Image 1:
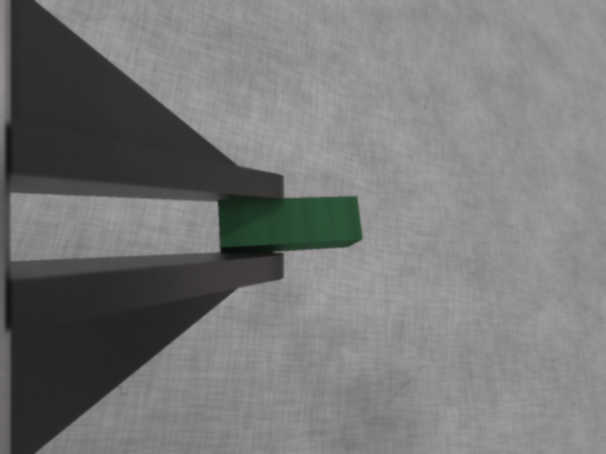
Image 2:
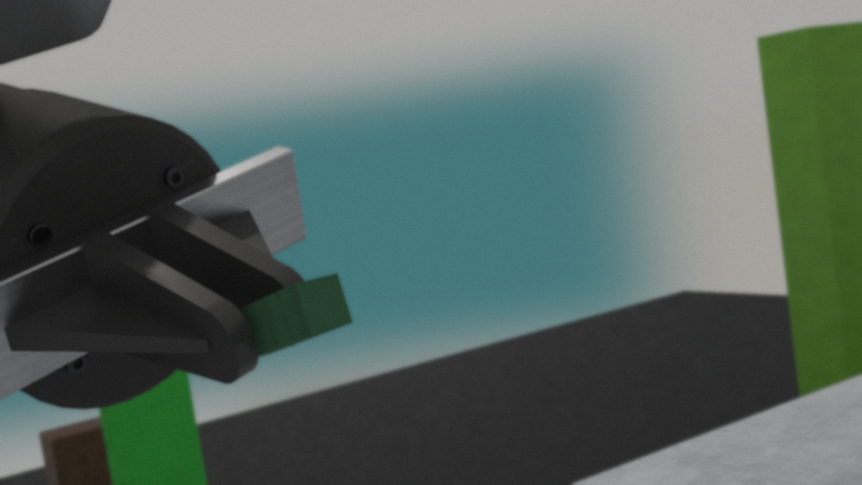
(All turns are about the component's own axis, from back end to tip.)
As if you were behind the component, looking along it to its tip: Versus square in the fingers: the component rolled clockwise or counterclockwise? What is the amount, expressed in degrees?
13 degrees counterclockwise
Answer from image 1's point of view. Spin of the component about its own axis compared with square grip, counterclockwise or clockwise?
Counterclockwise
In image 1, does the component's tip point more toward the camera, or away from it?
Away
